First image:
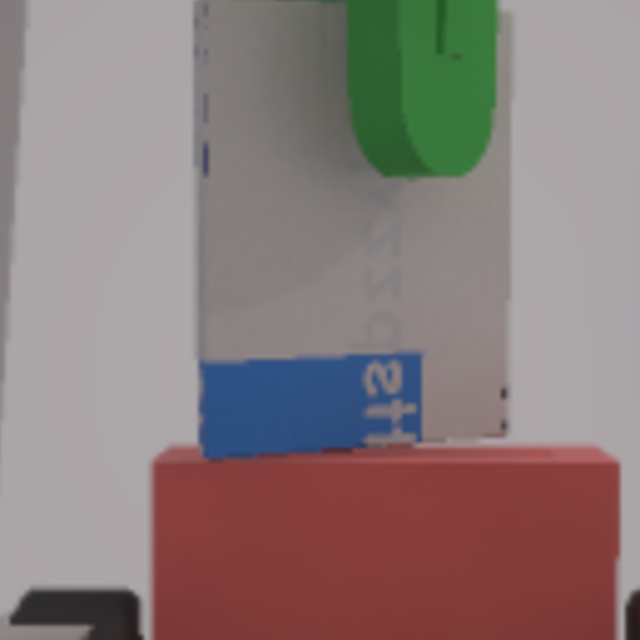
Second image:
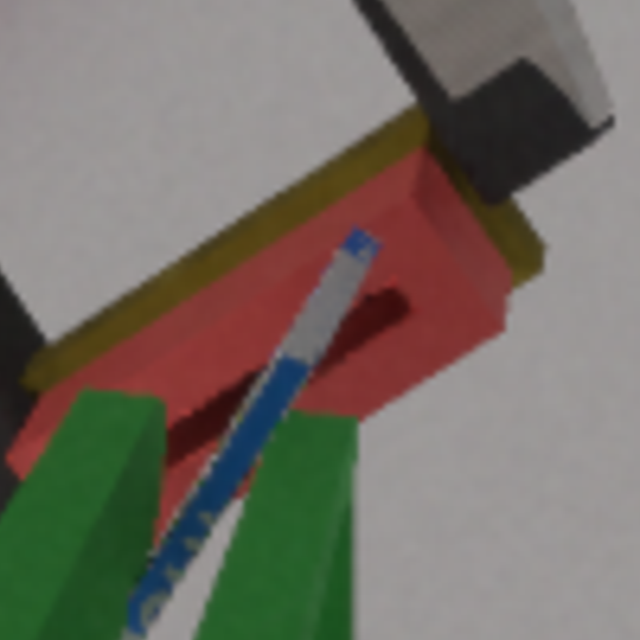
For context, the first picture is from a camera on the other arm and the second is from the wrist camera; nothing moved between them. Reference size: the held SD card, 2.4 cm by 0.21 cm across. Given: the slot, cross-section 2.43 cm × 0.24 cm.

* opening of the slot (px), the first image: x=383, y=453
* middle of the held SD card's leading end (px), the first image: x=358, y=446
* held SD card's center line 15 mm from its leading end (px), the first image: x=358, y=243
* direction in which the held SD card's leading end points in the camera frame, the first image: [0.00, 0.99, 0.12]
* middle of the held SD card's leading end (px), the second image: x=274, y=384
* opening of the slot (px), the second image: x=251, y=395
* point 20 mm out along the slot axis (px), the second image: x=212, y=500
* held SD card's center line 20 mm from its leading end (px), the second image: x=225, y=471
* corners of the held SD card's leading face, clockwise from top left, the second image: x=354, y=224, x=382, y=242, x=196, y=538, x=169, y=521
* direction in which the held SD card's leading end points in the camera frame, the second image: [0.11, -0.28, 0.95]
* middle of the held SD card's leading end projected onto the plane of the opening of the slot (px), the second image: x=275, y=381
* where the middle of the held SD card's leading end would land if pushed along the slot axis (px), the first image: x=358, y=453
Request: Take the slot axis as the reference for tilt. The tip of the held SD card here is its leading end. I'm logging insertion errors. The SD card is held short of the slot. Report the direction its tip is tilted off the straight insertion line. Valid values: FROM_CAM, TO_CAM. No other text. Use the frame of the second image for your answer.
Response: FROM_CAM
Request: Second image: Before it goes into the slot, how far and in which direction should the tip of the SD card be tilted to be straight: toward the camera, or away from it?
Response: 2.1° toward the camera
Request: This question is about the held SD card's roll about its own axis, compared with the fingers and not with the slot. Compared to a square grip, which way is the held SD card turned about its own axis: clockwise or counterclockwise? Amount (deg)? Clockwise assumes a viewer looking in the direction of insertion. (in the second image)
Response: 26.2° clockwise
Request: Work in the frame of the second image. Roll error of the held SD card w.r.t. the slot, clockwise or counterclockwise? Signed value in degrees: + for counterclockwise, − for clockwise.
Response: 24.3
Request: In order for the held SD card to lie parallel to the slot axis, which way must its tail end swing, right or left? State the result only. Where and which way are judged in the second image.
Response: right
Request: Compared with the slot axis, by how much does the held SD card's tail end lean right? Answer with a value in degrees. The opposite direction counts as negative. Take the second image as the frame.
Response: -2.9
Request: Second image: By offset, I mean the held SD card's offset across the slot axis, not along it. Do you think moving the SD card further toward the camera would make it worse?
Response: Yes
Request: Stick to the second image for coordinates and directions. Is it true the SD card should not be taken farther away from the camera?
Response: No
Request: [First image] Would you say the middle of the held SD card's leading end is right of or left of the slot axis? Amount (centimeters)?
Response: 0.19 cm left
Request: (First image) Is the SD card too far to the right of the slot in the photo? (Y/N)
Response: N
